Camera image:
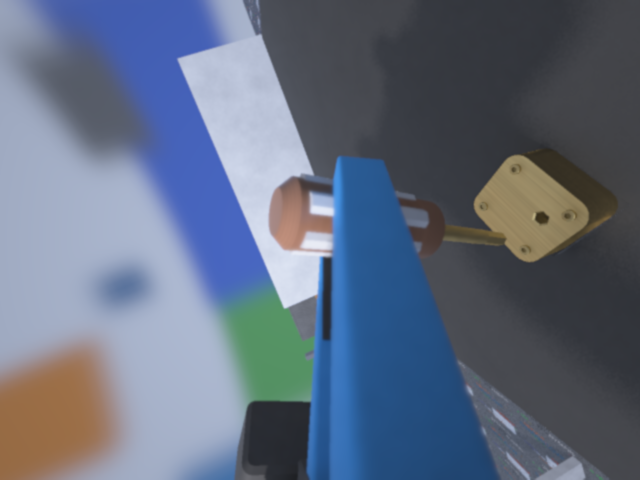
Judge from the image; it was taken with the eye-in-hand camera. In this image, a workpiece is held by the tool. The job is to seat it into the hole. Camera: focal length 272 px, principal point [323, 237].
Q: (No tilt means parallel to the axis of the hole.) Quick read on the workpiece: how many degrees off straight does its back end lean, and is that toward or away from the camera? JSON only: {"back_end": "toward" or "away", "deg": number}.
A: {"back_end": "toward", "deg": 13}
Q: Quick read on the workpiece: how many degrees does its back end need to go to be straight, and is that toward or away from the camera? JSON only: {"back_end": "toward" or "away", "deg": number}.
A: {"back_end": "away", "deg": 13}
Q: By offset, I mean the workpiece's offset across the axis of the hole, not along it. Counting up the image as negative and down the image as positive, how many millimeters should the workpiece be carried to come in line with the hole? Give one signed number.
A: -2 mm
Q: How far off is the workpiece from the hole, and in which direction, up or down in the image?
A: 2 mm down
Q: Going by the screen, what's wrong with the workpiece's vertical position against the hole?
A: It's low
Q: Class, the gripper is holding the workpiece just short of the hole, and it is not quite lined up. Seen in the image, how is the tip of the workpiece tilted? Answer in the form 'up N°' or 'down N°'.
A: down 16°
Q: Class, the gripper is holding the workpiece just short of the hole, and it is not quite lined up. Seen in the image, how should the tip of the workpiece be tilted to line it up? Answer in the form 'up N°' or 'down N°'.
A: up 16°
